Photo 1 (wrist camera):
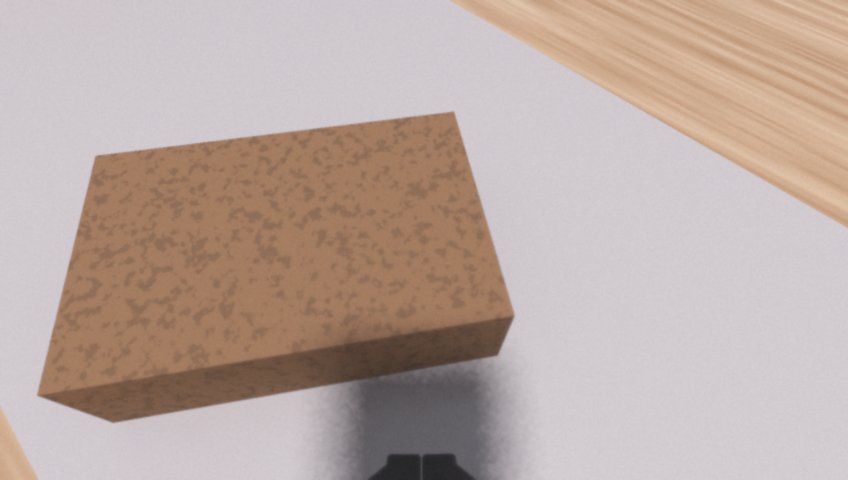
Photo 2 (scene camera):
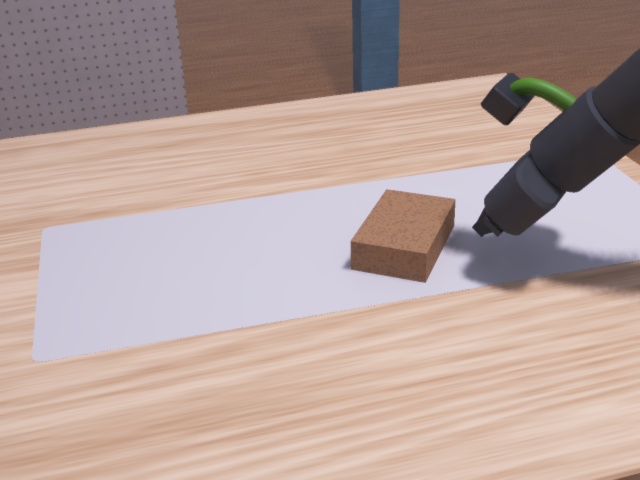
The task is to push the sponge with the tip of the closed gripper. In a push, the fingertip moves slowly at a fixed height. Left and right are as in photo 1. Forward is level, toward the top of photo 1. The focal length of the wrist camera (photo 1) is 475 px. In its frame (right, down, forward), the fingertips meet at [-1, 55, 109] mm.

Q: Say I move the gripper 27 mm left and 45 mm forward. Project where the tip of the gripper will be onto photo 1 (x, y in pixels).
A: [324, 300]

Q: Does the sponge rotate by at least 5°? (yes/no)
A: no

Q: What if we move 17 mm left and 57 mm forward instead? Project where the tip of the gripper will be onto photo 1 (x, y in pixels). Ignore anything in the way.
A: [363, 263]
